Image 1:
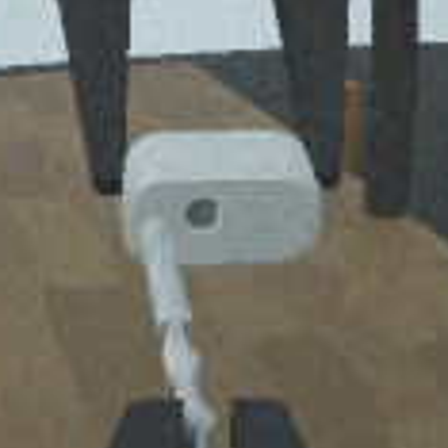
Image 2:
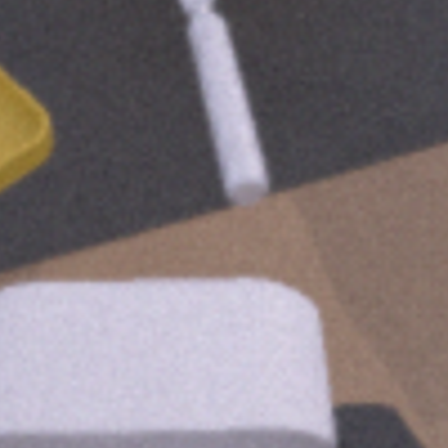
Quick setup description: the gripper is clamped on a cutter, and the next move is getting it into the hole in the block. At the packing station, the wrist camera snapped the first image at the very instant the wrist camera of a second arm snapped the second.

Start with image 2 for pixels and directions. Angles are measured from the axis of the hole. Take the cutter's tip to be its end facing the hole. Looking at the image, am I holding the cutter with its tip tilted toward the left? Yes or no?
No
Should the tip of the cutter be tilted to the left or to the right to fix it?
The tip should be tilted to the left.
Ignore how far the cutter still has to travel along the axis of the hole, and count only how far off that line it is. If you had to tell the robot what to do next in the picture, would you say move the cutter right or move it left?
I'd say move it left.
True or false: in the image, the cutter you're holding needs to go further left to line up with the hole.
True
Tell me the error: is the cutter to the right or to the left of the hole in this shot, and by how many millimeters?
To the right, 8 millimeters
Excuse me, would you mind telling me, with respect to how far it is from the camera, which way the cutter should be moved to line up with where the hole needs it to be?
Farther from the camera
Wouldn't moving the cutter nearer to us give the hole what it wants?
No
